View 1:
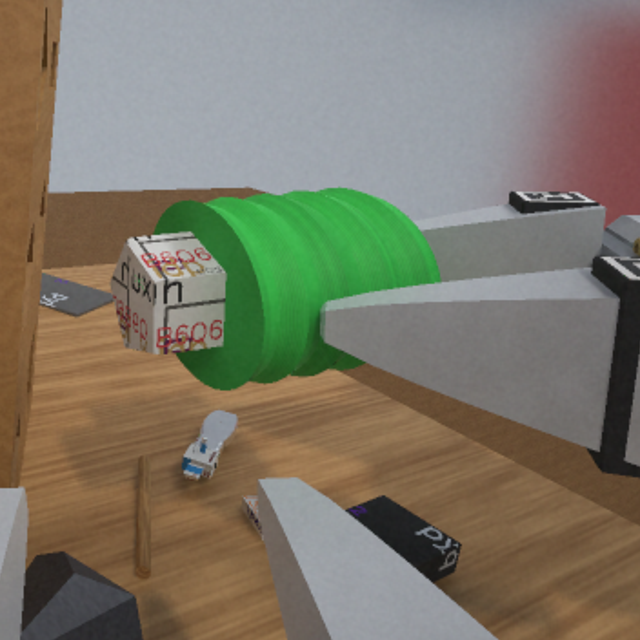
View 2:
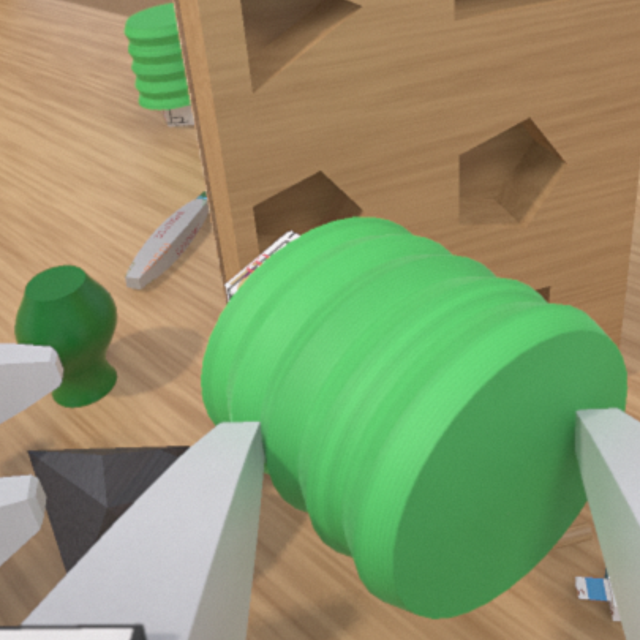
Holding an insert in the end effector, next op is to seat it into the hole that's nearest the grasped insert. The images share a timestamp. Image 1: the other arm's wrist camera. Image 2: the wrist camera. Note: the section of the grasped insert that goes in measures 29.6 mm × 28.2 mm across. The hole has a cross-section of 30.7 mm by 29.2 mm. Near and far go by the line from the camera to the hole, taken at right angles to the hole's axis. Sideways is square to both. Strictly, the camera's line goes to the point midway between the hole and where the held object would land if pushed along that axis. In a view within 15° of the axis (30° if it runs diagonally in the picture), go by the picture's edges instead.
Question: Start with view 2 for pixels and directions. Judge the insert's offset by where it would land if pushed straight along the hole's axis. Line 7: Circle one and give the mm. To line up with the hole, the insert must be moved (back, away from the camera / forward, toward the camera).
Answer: Back, away from the camera, 4.9 mm

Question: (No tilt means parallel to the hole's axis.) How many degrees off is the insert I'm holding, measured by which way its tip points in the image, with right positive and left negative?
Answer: -21°

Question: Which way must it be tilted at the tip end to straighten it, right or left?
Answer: right

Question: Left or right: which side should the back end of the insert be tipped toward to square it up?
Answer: Left

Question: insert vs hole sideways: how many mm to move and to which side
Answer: 13.0 mm, right

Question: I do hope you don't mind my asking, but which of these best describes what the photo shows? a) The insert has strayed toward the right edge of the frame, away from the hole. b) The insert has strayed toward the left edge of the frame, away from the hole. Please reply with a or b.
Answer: b
